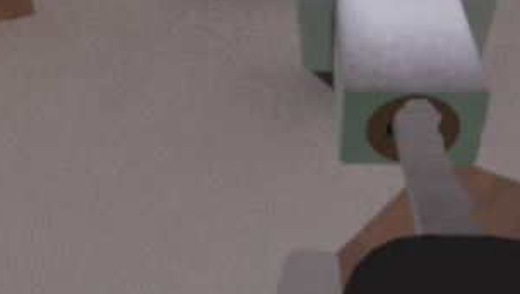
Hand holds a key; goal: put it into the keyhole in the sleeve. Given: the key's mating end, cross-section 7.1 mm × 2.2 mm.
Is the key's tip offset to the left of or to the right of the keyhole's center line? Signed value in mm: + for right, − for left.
1.1
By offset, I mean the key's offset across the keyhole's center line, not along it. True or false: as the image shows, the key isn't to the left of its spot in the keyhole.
True
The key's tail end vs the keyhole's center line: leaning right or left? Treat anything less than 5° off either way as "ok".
ok
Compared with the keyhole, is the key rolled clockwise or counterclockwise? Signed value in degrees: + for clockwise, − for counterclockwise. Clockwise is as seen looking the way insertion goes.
4
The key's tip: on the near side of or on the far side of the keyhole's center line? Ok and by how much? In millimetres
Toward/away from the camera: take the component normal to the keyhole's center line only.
Near side, 6.6 mm
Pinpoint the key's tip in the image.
(416, 105)
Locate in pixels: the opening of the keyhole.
(412, 129)
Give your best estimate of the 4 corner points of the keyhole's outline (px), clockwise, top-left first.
(387, 123), (440, 124), (438, 136), (385, 135)
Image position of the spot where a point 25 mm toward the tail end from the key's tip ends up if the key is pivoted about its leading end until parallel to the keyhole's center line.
(451, 281)
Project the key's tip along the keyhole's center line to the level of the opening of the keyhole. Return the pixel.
(414, 94)
